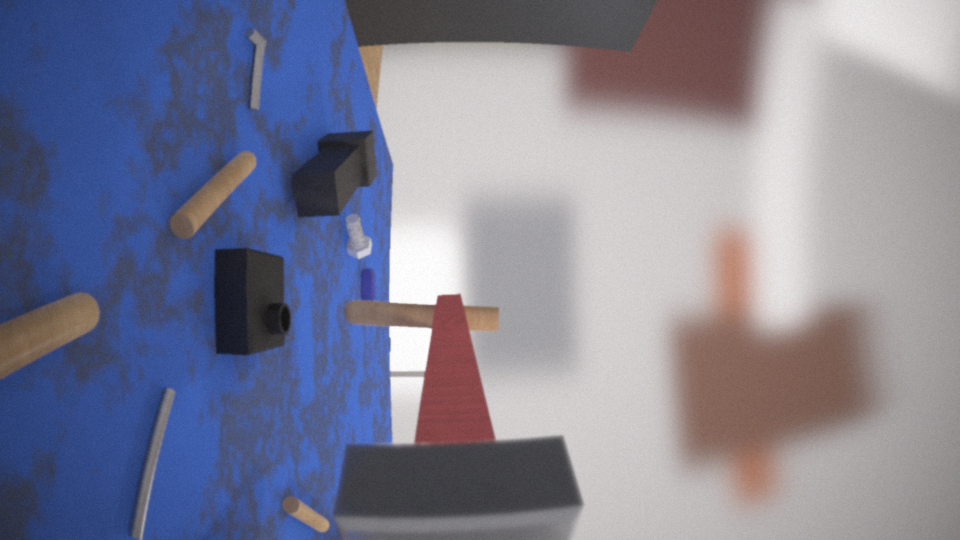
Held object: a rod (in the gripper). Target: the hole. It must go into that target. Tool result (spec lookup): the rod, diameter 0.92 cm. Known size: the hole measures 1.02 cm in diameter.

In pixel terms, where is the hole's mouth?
(285, 318)
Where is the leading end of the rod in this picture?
(344, 311)
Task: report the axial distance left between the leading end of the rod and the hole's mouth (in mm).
26.1 mm
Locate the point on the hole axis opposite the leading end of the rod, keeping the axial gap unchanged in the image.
(347, 319)
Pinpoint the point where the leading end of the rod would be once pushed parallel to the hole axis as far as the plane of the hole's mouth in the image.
(280, 311)
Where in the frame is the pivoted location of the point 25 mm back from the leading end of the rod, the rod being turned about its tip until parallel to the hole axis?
(410, 310)
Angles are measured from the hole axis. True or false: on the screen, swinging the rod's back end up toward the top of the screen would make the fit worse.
False
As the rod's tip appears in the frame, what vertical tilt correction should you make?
Tip tilted down
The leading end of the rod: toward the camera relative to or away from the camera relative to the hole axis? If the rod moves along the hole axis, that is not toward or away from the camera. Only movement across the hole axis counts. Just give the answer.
toward
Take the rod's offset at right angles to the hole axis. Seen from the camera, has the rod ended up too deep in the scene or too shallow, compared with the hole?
Too shallow
